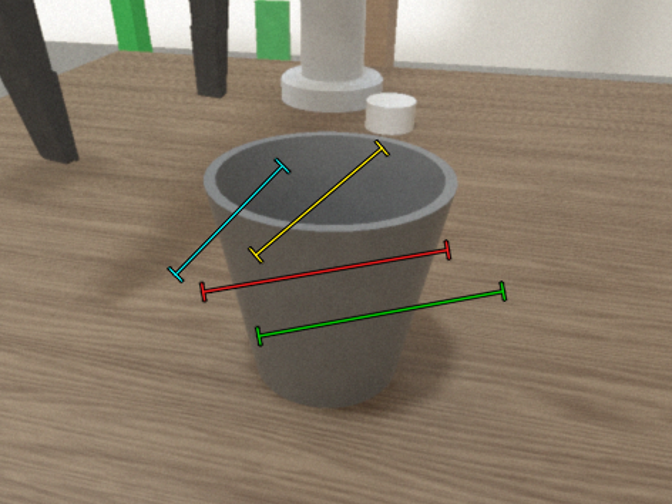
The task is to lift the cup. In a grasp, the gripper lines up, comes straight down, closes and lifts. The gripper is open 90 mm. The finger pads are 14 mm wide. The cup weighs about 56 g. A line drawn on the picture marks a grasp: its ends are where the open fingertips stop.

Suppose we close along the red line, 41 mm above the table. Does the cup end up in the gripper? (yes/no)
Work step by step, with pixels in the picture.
Open fingertips: [203, 291] and [447, 250]
Way in: clear.
The fingers overlap it by 35 mm from their tips.
Width at the pads: 75 mm
Once gripped, the pads press on it about 10° from head-on.
Weight: about 56 g
Center of mass: [327, 283], 1 mm horizontally from the middle of where it's gripped
The pads can hold that.
Answer: yes
